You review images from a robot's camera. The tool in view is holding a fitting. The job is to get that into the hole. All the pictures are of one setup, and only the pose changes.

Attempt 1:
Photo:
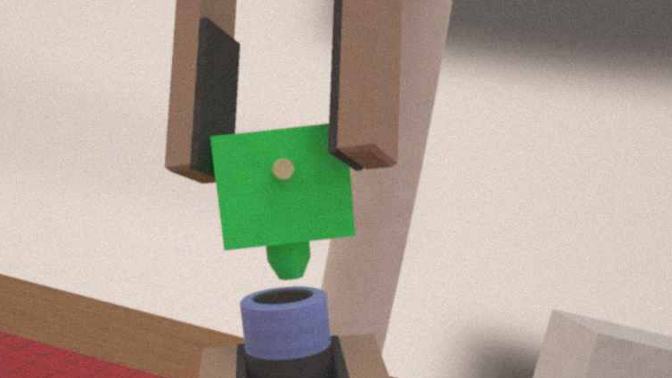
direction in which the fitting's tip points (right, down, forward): [0.11, 0.98, 0.17]

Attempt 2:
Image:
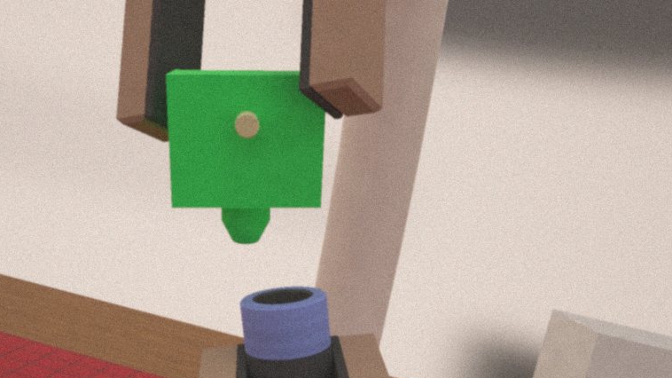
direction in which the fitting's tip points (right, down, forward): [-0.01, 0.94, 0.35]

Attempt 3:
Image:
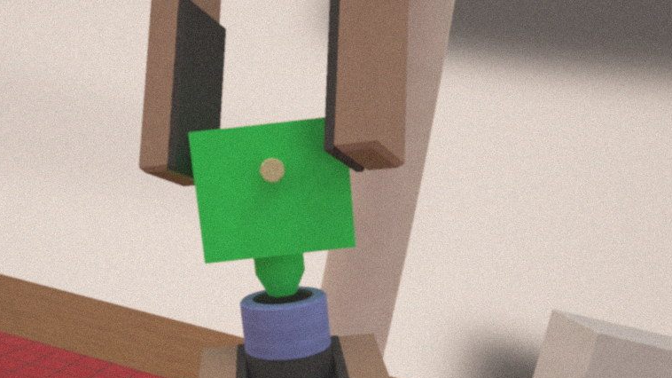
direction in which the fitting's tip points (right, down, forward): [0.11, 0.98, 0.17]

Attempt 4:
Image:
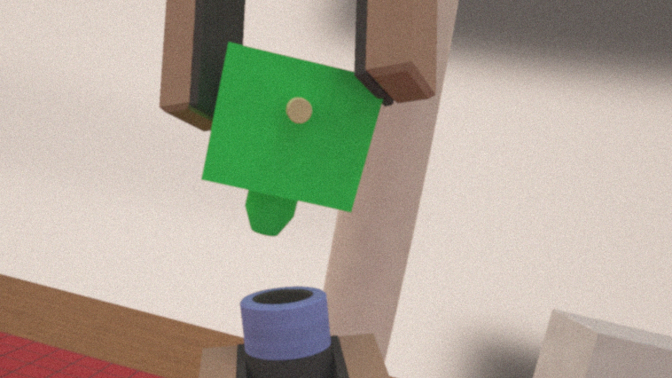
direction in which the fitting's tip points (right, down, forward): [-0.22, 0.93, 0.29]

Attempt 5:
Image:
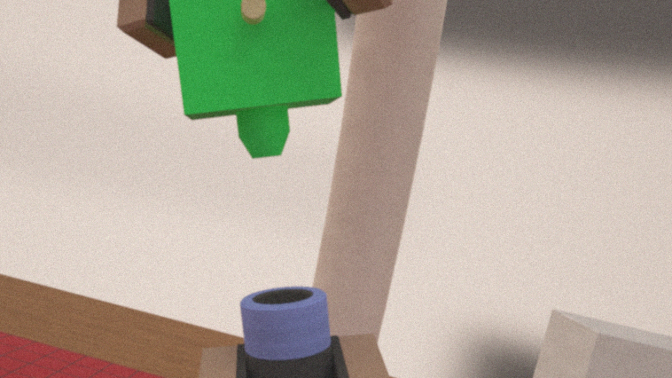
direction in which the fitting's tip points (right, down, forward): [0.11, 0.98, 0.17]
